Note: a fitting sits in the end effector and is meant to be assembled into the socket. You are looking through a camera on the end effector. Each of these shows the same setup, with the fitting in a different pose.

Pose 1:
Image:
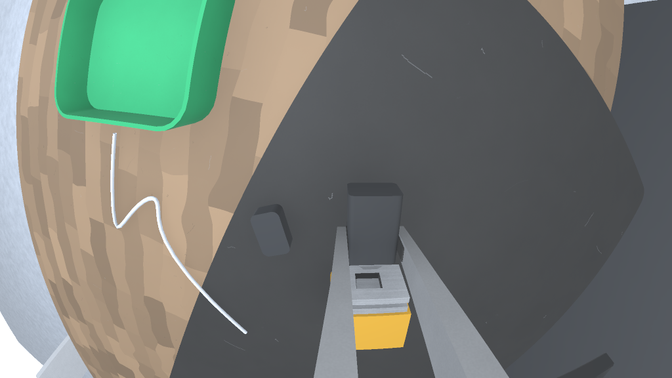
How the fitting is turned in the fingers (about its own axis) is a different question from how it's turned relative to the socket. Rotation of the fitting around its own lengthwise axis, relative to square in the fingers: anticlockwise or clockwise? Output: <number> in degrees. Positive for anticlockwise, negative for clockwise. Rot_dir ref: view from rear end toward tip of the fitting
0
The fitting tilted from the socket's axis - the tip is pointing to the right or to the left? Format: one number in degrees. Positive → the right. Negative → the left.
0
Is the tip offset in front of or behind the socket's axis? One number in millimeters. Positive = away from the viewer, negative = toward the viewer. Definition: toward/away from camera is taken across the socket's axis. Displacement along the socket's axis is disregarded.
0.0
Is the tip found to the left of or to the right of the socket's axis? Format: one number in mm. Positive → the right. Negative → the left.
0.0
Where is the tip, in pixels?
(369,265)
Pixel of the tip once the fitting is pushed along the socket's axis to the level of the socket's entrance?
(368,280)
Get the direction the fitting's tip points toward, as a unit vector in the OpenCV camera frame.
[0.00, 0.94, 0.33]

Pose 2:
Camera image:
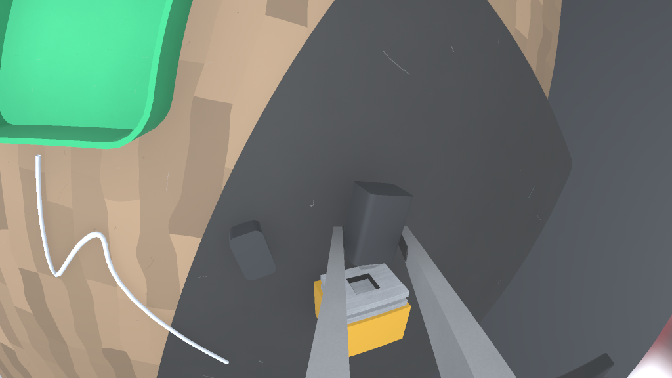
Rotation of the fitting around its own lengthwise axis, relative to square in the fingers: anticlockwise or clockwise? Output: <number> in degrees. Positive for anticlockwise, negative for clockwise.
+22
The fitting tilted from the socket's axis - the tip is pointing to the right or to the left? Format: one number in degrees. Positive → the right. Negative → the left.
-9
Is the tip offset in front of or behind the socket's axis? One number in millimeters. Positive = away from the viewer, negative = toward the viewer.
+2.6
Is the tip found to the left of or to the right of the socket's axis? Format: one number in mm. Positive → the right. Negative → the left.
-0.5
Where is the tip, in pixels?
(363,265)
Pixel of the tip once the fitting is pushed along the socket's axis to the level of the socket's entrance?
(362,280)
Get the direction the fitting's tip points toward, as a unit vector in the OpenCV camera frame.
[-0.19, 0.94, 0.28]

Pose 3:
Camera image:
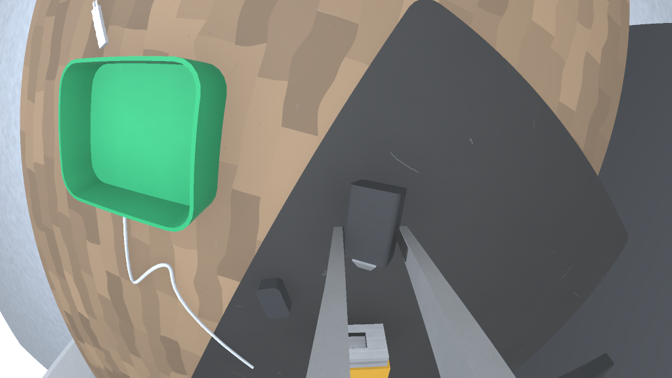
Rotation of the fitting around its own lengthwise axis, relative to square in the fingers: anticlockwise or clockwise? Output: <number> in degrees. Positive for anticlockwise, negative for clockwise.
-24
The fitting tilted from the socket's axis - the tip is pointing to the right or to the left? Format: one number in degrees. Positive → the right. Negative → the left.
-6
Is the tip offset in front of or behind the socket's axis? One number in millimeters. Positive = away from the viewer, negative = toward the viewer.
-2.0
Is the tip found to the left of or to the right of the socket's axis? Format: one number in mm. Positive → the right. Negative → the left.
+3.3
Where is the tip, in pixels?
(366,266)
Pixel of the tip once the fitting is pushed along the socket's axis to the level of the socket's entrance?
(360,342)
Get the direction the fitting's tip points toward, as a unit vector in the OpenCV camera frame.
[-0.12, 0.97, 0.21]

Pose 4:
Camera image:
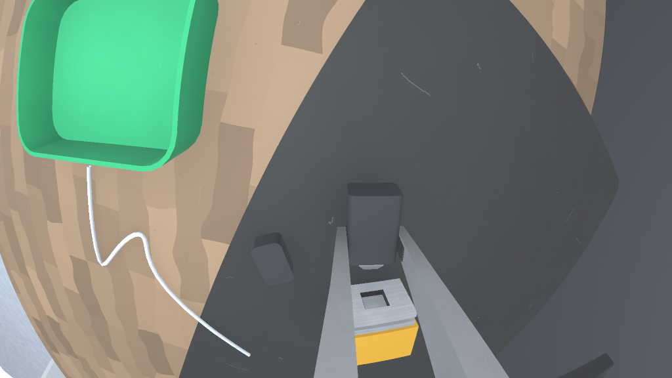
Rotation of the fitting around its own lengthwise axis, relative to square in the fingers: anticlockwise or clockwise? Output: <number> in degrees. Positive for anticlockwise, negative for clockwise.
0
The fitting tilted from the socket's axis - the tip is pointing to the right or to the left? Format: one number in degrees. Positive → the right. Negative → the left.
-1
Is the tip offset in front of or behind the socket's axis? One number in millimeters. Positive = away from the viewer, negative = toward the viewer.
+3.8
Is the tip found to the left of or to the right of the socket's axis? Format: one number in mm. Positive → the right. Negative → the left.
-4.5
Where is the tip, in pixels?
(369,265)
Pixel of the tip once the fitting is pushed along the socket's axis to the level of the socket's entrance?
(367,294)
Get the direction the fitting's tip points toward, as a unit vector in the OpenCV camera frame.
[0.00, 0.94, 0.33]

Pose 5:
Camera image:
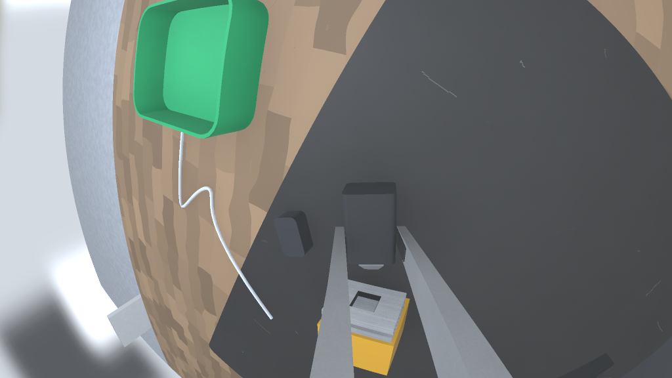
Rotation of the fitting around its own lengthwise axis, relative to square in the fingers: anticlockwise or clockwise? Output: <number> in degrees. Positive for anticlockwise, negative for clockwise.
-10
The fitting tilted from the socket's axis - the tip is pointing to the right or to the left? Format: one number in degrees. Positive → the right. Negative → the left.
+5
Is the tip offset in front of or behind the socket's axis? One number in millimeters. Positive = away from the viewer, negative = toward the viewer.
+6.7
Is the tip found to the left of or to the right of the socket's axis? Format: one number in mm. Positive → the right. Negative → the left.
+2.0
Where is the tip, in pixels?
(372,265)
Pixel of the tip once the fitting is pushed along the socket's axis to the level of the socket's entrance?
(369,294)
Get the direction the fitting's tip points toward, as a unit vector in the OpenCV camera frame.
[0.07, 0.95, 0.29]

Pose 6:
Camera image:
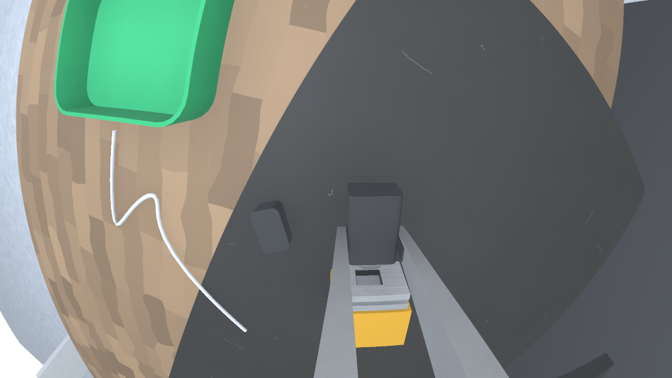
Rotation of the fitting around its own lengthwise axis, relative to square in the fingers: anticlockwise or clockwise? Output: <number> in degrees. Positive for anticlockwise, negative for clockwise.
0
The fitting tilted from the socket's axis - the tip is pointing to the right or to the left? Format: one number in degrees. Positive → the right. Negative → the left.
0
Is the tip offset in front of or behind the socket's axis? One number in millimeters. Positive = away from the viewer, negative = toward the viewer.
-0.1
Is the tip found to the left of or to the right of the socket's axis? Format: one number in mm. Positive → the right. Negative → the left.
0.0
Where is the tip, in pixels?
(369,265)
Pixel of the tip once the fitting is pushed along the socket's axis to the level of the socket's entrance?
(368,277)
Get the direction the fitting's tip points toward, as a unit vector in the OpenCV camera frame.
[0.00, 0.94, 0.33]

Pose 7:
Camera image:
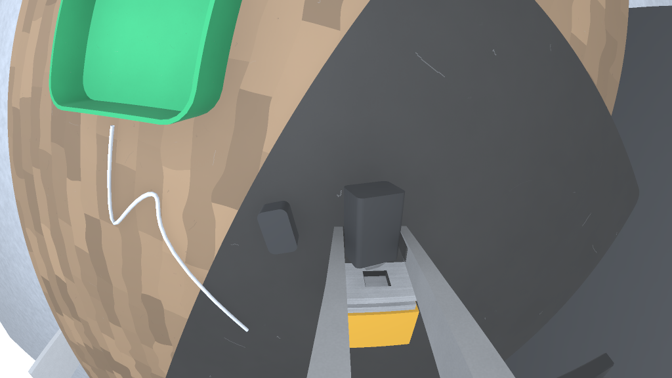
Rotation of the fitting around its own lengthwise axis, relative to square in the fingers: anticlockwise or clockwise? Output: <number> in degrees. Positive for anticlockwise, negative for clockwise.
+20
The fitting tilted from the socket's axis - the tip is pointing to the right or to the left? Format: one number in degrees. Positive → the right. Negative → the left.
+2
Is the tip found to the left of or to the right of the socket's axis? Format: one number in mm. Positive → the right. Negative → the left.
-5.0
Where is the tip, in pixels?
(369,265)
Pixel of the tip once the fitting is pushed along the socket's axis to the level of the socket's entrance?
(368,278)
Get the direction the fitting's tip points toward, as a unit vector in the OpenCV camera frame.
[0.00, 0.94, 0.33]

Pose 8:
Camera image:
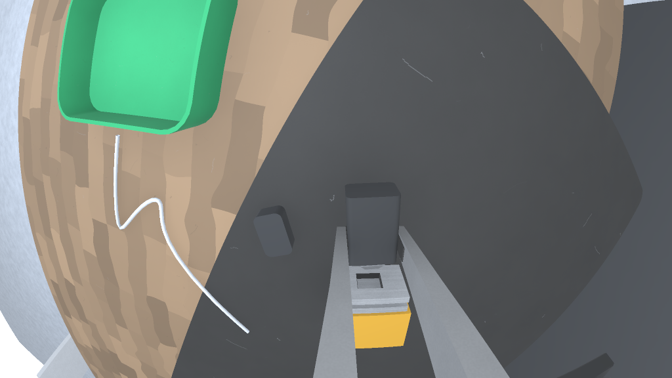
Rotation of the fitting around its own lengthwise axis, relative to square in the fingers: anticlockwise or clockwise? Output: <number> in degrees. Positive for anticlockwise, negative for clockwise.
0
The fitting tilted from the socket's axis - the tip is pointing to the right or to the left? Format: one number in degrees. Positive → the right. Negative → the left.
+2
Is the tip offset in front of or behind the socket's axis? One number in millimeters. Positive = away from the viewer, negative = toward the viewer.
-2.1
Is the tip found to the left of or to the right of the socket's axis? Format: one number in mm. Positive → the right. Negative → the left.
+0.3
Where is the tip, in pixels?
(370,265)
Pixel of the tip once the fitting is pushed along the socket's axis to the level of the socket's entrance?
(369,282)
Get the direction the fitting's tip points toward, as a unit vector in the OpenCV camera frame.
[0.05, 0.94, 0.35]
